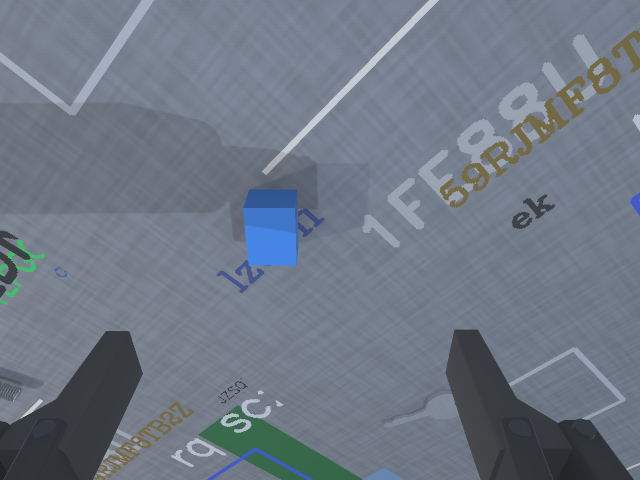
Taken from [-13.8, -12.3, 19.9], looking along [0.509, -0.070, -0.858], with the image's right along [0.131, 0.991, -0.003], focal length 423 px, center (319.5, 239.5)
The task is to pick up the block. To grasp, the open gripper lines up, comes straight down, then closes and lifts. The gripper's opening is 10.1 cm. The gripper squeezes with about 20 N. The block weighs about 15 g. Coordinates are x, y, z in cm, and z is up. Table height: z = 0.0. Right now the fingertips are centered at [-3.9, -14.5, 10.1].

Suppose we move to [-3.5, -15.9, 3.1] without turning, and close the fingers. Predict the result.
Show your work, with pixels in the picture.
Open fingertips: [165, 250] and [380, 249]
Their height above the table: 3.1 cm
Way in: clear.
Between the pads: nothing. They close 1.0 cm short of it.
Answer: The fingers miss it, and close on air.
